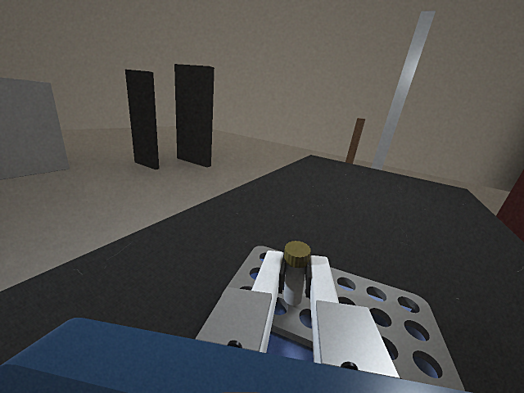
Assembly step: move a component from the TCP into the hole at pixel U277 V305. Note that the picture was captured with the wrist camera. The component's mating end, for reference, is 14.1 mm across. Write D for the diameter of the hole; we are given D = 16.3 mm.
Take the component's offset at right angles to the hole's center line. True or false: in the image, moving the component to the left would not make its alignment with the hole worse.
True

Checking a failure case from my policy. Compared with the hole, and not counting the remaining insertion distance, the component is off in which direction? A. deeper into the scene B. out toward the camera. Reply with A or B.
A

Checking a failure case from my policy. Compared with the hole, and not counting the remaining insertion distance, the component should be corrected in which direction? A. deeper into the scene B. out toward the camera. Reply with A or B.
B

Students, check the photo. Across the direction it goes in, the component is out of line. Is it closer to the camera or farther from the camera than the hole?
Farther

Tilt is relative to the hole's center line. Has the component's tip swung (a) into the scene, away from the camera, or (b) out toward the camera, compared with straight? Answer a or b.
a

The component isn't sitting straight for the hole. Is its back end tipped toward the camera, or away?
Toward

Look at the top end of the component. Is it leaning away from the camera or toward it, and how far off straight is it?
Toward the camera, 4 degrees

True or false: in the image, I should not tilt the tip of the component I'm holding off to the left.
False

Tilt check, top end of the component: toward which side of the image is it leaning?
Left
